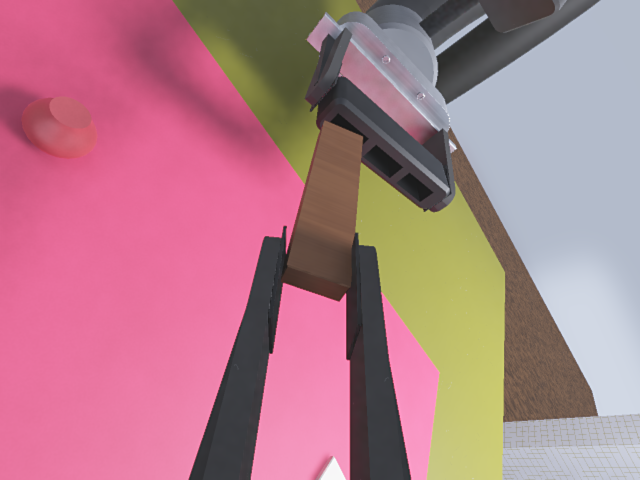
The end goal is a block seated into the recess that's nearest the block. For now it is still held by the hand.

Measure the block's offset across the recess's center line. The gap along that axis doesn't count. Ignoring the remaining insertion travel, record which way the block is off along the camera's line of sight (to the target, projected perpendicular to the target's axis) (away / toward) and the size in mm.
Toward, 4.1 mm
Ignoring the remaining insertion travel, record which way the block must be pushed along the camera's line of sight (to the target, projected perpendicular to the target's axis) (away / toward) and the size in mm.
Away, 4.1 mm
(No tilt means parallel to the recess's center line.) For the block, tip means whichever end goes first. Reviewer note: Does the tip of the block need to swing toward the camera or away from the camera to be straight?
The tip needs to swing 4° toward the camera.
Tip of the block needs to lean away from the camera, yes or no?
No
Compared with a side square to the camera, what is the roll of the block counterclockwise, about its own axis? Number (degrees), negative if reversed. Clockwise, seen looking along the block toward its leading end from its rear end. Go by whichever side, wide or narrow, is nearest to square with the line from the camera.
-14
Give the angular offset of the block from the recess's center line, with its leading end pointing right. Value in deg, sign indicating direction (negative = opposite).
4
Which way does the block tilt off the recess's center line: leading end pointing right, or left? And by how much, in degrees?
right, 4°
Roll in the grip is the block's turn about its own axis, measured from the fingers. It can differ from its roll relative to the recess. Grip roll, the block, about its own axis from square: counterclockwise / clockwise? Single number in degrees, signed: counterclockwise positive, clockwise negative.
-16
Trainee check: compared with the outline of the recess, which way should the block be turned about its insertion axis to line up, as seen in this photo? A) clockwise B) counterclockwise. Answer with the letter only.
A
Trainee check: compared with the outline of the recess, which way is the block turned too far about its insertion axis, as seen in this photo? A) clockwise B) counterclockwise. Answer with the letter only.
B
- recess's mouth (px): [347, 132]
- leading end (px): [340, 135]
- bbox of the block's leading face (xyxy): [318, 119, 363, 150]
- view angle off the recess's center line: 30°
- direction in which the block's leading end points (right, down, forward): [0.12, -0.69, 0.72]
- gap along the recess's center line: 9.3 mm
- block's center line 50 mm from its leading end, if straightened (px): [338, 210]
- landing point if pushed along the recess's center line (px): [340, 125]
